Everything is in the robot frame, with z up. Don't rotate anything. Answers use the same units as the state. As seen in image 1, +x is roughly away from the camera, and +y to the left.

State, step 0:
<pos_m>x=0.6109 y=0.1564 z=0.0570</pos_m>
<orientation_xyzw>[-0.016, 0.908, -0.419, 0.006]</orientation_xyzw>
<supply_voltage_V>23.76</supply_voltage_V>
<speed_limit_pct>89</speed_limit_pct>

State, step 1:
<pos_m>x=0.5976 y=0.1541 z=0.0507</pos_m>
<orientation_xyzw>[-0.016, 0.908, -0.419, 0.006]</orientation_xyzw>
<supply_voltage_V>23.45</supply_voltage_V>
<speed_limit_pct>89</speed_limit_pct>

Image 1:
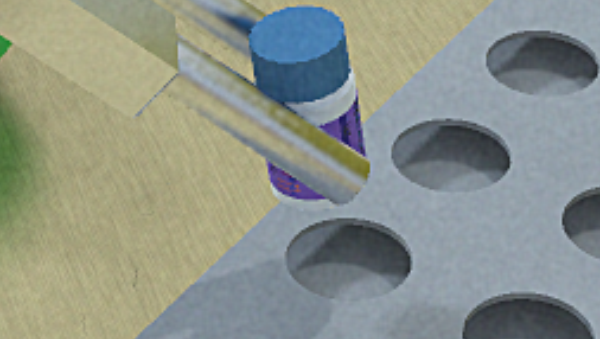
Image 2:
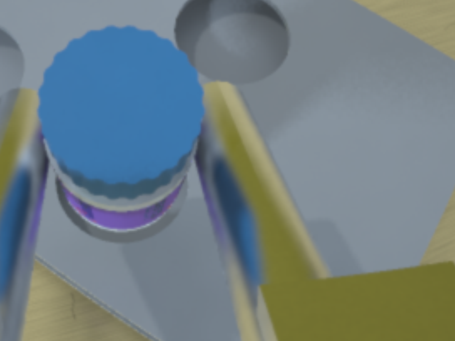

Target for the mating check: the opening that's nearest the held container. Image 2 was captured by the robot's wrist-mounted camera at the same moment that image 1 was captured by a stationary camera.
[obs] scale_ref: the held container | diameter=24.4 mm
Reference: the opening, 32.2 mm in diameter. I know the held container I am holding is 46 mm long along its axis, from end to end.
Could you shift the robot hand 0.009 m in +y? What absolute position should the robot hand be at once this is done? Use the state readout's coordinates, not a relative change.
x=0.5976 y=0.1631 z=0.0507
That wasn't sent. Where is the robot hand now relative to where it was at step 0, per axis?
x=-0.0133 y=-0.0023 z=-0.0063
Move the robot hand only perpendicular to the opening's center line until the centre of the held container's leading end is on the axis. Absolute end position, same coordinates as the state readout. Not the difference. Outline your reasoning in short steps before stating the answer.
Now at x=0.5976 y=0.1541 z=0.0507
Move by x=0.0002 y=-0.0077 z=0.0000
x: 0.5976 + 0.0002 = 0.5978
y: 0.1541 - 0.0077 = 0.1464
z: 0.0507 + 0.0000 = 0.0507
Final answer: x=0.5978 y=0.1464 z=0.0507
